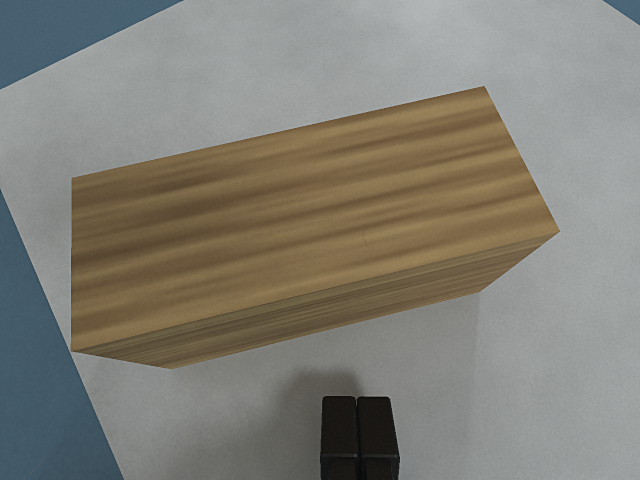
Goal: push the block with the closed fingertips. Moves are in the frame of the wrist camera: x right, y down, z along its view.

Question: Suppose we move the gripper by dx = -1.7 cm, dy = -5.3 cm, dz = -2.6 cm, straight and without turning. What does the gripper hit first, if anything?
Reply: The block
